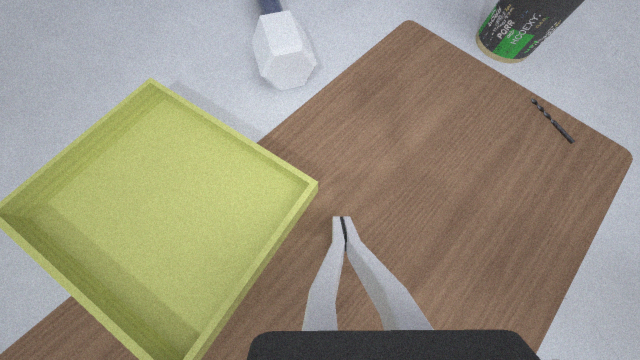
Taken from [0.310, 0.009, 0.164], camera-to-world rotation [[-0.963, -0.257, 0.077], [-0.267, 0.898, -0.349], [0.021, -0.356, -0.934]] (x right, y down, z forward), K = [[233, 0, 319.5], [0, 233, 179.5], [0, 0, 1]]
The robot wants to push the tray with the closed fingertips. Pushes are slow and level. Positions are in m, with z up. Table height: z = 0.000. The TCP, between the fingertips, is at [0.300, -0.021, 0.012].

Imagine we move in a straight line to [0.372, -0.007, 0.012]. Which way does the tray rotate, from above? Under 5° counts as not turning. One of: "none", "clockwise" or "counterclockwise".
none

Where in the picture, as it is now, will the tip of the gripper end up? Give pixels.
[229, 216]
